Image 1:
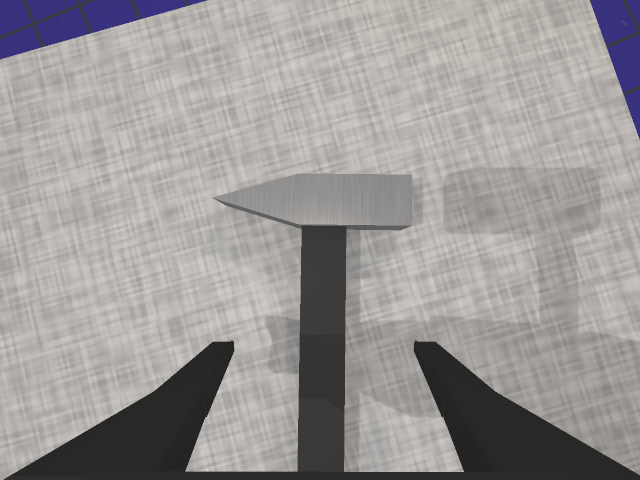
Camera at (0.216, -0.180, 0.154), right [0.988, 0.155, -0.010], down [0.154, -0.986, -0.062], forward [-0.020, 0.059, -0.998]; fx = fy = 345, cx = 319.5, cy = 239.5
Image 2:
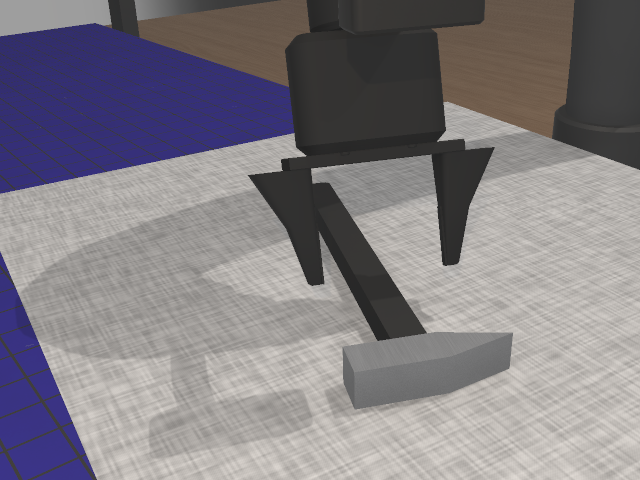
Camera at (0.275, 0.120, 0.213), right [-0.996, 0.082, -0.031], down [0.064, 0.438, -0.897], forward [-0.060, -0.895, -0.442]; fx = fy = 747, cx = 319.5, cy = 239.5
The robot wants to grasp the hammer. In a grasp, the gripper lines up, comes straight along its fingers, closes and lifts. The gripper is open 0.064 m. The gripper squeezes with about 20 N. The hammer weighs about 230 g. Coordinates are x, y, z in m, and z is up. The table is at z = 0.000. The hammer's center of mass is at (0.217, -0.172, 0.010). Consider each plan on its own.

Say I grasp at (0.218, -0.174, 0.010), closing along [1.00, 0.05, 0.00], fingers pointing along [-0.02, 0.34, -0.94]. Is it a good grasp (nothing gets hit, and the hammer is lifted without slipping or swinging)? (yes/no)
yes

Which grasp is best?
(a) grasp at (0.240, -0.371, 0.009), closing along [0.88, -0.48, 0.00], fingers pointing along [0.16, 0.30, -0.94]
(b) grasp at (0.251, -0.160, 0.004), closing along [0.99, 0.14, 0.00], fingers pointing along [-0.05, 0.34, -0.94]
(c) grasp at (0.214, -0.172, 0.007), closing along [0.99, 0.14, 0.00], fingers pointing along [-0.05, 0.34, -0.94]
(c)

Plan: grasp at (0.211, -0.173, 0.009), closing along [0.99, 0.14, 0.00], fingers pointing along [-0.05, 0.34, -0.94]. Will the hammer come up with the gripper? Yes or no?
Yes

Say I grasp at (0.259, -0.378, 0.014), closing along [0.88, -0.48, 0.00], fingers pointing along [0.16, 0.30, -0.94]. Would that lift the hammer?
No.

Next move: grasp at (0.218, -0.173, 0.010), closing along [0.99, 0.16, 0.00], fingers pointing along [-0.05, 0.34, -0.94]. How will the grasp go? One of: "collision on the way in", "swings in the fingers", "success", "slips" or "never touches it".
success

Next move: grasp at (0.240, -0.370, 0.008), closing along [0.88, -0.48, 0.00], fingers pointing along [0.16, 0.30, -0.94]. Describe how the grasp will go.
It slips out as the fingers close.

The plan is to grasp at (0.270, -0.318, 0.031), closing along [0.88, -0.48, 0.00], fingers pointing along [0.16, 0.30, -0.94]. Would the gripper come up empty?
Yes.

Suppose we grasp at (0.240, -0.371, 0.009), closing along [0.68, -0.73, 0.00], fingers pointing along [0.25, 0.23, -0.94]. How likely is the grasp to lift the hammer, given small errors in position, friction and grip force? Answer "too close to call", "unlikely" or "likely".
unlikely

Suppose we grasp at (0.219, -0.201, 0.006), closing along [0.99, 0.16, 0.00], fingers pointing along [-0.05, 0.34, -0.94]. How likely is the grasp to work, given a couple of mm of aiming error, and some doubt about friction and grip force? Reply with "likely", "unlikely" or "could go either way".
likely

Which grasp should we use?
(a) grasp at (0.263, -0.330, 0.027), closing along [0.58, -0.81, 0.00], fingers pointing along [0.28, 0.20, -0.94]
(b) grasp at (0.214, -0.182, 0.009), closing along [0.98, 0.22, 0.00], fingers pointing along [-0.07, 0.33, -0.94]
(b)
